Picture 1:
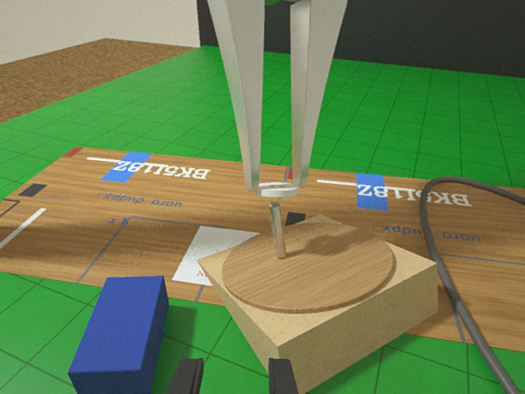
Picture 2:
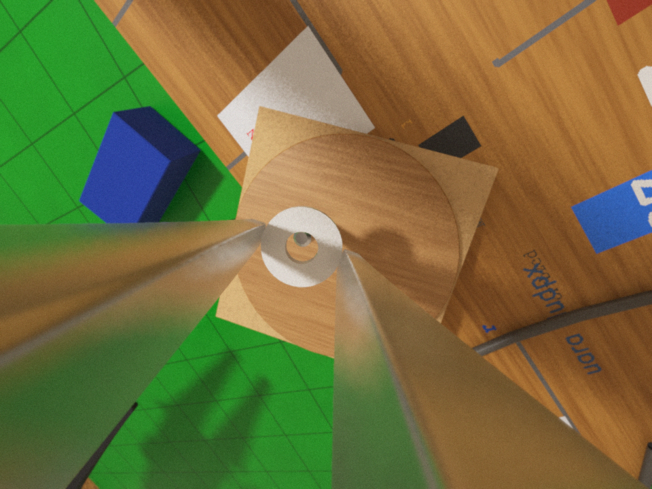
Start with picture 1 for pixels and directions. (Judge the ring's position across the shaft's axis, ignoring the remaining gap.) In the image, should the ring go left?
Yes

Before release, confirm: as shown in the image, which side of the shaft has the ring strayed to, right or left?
Right

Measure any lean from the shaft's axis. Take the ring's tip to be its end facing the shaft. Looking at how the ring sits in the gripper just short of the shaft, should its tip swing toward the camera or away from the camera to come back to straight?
Its tip should swing 7° away from the camera.

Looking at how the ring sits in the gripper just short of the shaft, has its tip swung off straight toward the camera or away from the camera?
Its tip has swung 7° toward the camera.

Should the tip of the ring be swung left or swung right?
It should be swung right.

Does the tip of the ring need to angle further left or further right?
Further right
